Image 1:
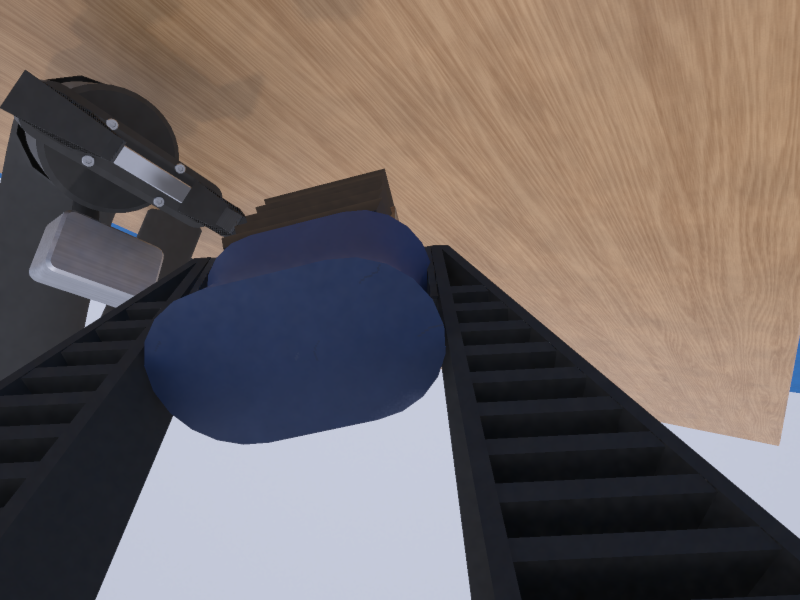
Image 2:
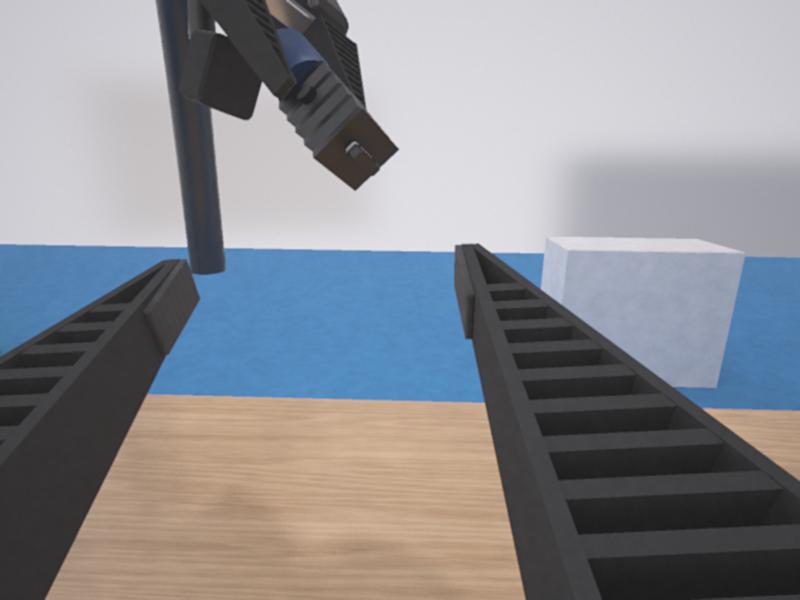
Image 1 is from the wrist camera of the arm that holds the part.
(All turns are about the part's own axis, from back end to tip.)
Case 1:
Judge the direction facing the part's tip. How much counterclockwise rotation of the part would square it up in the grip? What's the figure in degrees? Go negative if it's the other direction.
11
